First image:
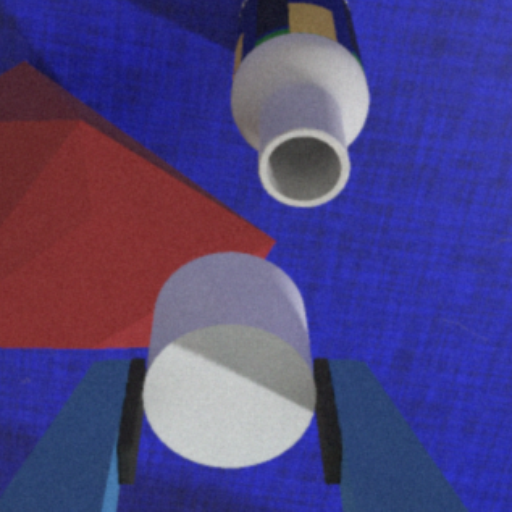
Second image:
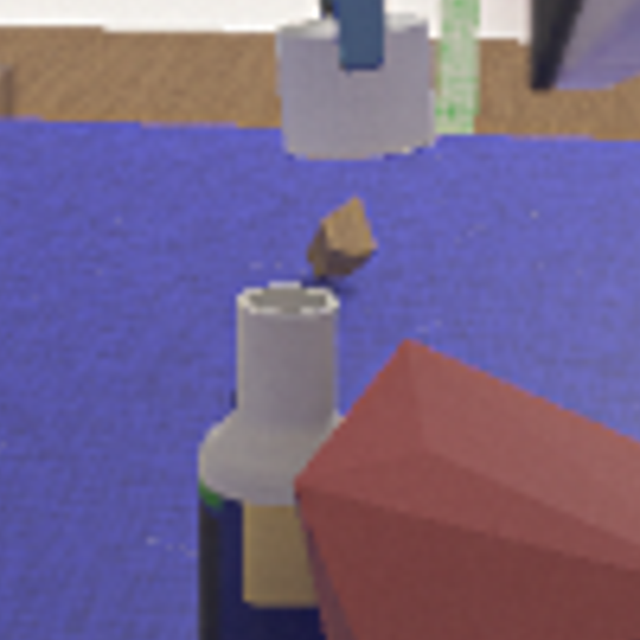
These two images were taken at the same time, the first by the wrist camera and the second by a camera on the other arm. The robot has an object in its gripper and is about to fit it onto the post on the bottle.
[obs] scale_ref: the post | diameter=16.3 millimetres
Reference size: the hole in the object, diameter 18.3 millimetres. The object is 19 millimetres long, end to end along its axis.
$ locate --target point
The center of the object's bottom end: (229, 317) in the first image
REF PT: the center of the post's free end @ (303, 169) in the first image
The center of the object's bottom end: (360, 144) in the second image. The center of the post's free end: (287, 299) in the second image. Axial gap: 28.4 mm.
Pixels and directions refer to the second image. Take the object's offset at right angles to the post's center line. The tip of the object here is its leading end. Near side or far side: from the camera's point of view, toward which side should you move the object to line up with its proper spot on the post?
Far side
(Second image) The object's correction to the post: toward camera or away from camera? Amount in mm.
Away from camera, 11 mm.
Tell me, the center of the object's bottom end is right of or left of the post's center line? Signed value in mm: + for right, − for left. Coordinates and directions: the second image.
+11
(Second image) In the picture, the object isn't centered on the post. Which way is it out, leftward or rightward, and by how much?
Rightward, 11 mm
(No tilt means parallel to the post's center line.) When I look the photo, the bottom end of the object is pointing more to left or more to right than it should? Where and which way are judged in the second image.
right
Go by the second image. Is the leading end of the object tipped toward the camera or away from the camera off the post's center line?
toward
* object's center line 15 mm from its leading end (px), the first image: (229, 381)
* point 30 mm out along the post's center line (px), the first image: (310, 272)
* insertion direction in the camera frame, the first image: [0.05, -0.41, 0.91]
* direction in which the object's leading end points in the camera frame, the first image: [0.00, -0.32, 0.95]
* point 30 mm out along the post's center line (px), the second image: (290, 117)
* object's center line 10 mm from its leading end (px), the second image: (356, 79)
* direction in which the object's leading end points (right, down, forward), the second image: [0.08, 0.98, 0.21]
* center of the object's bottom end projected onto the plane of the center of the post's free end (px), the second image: (356, 322)
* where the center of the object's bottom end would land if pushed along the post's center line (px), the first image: (236, 214)
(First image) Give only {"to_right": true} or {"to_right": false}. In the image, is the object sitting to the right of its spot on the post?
{"to_right": false}
